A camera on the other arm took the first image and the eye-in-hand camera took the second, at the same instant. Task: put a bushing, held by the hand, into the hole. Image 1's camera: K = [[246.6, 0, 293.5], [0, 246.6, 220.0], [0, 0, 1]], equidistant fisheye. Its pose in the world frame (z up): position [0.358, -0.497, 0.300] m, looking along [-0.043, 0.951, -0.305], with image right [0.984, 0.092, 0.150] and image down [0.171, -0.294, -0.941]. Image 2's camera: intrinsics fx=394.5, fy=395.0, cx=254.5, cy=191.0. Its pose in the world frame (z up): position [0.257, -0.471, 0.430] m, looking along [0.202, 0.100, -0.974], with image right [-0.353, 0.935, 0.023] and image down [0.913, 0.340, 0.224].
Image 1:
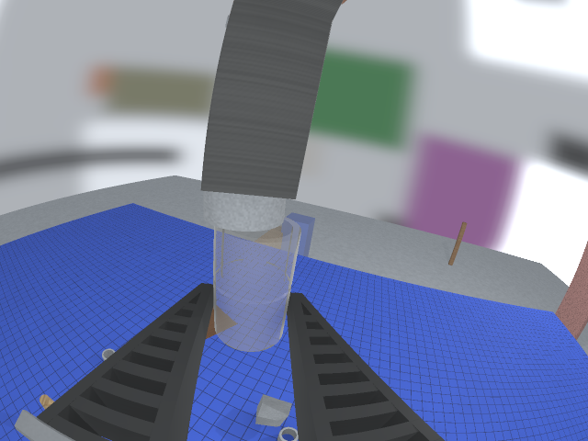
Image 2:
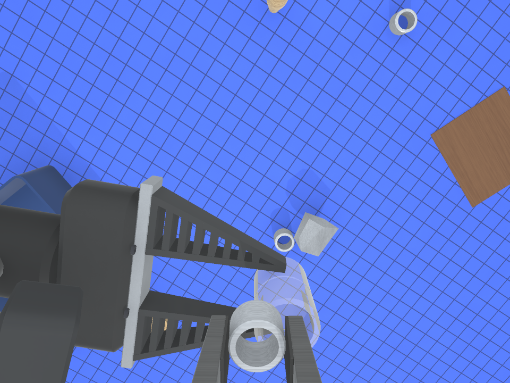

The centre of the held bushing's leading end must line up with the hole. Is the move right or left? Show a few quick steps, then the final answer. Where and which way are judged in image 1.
Leading end at (243, 216), hole at (258, 223)
Gap along the axis ≈ 7.3 mm
Pushed straight in, it lands at (241, 240)
Its miss has a component of 14.9 px left
Scale that way ≈ 3.18 px/mm
Offset = 14.9 / 3.18 = 4.7 mm
Answer: right
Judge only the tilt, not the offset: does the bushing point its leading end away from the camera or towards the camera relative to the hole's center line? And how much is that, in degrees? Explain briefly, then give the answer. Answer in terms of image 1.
Leading end at (243, 216)
10 mm back along its center line: (245, 180)
If it were straight, that would be at (247, 180)
The difference has a component of 0.1 px away from the camera
At about 0.74 px/mm, that's 0.1 / 0.74 = 0.1 mm
Its back end leans asin(0.1 / 10) = 1° that way, so its leading end points towards the camera
Answer: 1° towards
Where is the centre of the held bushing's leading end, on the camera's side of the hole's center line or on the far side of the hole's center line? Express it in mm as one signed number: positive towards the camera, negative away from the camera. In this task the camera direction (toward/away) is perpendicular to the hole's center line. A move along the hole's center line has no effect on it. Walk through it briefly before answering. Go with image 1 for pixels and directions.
Image 1: leading end at (243, 216), hole at (258, 223)
Image 2: leading end at (256, 324), hole at (287, 328)
Let g be the gap along the axis, d the offset away from image 1's camera, and s the offset to the right in image 1
s ≈ -4.7 mm
In image 1 it looks 1.6 mm out along the axis: 0.94 g + 0.35 d + 0.01 s = 1.6
In image 2 it looks -12.8 mm across the axis (right is positive): 0.96 d - 0.28 s = -12.8
Solving: g = 7.2 mm, d = -14.7 mm
Answer: 14.7
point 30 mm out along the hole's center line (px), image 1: (269, 134)
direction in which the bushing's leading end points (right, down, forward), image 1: [-0.11, 0.94, 0.32]
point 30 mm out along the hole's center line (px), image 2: (293, 373)
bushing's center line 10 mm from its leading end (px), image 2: (256, 337)
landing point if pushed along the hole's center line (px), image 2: (256, 315)
